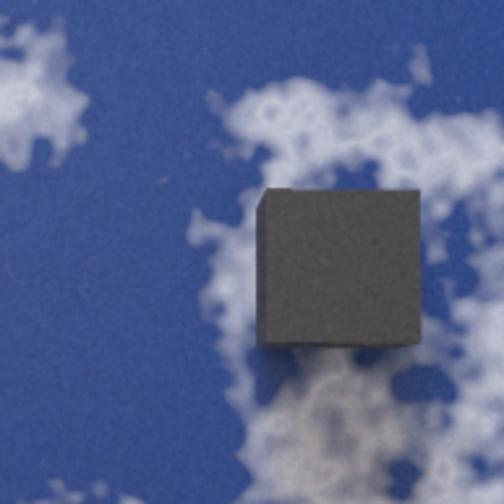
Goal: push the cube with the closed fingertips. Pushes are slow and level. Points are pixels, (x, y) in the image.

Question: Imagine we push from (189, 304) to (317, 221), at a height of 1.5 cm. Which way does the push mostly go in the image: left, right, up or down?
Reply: right

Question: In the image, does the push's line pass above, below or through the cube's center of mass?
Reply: Above it

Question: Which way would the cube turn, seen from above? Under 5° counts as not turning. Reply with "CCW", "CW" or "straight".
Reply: CW
